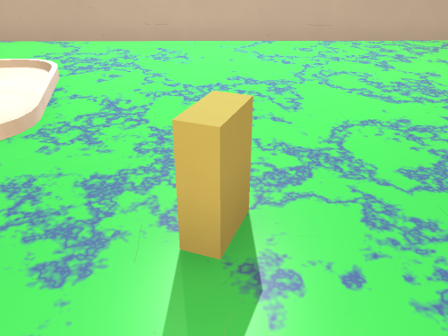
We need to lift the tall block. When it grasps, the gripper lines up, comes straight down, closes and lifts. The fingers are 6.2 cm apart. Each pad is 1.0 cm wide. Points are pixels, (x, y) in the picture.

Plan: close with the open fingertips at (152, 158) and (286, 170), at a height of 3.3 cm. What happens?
It's held firmly, and lifts cleanly.
